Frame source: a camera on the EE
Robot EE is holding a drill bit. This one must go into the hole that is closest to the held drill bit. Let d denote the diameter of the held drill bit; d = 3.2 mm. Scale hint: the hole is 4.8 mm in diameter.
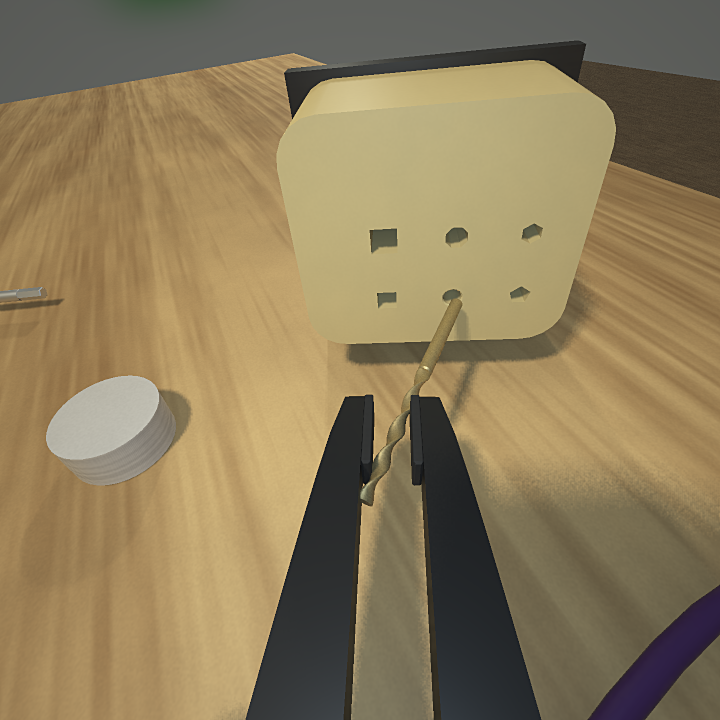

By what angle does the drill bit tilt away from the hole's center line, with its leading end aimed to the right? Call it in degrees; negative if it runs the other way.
21
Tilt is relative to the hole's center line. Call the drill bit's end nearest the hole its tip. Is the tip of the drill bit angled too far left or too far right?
Too far right
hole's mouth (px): (452, 297)
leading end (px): (456, 302)
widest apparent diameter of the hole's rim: 18 px
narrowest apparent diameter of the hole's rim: 14 px
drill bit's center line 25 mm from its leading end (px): (427, 366)
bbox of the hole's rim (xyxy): [443, 290, 461, 305]
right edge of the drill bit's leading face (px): (462, 302)
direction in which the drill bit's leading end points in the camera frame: [0.41, -0.65, 0.64]
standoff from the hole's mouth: 2.5 mm
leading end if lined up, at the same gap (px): (453, 303)
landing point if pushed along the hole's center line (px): (455, 297)
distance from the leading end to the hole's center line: 0.9 mm
